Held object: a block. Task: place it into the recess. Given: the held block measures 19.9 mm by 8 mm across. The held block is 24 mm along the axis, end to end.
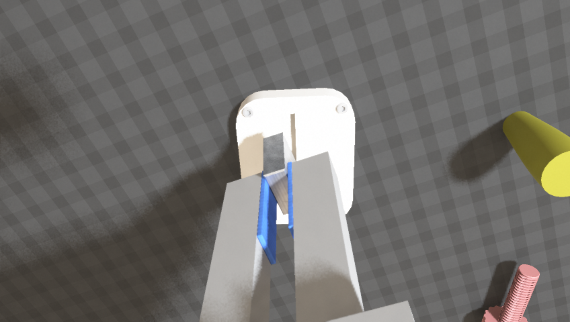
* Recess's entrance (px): (282, 139)
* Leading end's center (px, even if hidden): (282, 154)
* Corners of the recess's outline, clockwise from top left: (266, 114), (295, 113), (296, 163), (270, 164)
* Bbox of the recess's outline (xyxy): [266, 113, 296, 164]
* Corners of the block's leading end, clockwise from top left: (265, 138), (282, 132), (298, 169), (282, 174)
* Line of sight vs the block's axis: 35°
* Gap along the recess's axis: 14.9 mm
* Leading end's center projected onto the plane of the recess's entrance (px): (282, 137)
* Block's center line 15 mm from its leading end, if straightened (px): (281, 173)
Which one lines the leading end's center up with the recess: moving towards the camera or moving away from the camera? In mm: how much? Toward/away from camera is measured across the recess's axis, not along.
1.0 mm away
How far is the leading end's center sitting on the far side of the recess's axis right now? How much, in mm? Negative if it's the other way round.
-1.0
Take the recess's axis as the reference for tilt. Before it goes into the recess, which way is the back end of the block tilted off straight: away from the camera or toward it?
The back end is tilted 7° away from the camera.
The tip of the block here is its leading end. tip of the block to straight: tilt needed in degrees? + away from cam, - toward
+7°
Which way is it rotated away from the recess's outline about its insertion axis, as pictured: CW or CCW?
CCW
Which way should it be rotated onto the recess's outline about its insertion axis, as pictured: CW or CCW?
CW
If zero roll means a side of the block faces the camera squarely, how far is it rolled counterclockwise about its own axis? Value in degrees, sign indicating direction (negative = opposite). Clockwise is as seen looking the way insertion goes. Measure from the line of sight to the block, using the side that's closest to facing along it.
+18
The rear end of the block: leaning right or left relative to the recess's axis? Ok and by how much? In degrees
2° right
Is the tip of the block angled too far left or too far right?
Too far left
